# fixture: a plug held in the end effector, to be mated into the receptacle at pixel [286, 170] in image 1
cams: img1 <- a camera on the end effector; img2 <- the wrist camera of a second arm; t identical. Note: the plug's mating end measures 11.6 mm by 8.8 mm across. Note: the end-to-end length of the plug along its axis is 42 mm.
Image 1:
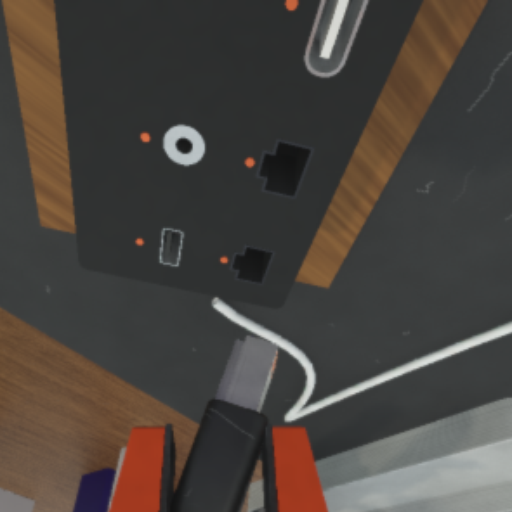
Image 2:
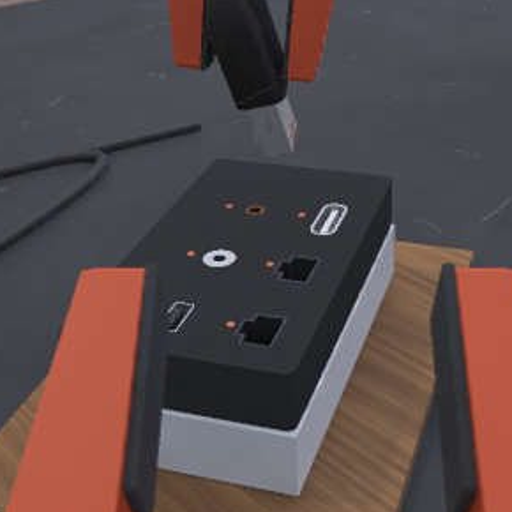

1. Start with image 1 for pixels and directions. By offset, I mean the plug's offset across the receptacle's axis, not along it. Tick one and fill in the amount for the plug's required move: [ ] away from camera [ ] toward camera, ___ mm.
Toward camera, 10.9 mm

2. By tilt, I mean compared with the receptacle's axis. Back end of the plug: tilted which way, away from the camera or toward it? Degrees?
Away from the camera, 12°

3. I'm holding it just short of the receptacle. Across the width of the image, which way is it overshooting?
To the left.

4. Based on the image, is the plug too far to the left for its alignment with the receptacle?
Yes

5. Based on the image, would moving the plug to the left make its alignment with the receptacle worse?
Yes

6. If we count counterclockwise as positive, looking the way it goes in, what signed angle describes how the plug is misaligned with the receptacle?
11°

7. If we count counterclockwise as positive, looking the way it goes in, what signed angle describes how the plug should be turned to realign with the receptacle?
-11°

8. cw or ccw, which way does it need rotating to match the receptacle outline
cw

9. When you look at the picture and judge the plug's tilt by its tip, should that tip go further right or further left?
The tip should go further left.
